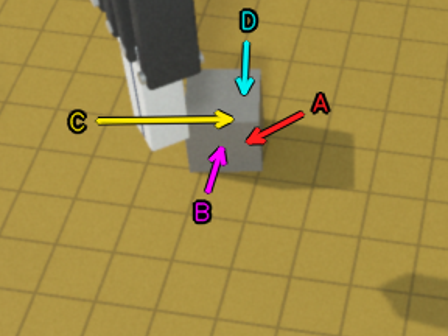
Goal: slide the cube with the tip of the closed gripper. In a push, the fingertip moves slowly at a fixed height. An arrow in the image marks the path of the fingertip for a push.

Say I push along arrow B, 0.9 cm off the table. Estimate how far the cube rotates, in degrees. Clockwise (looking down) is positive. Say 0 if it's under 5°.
0
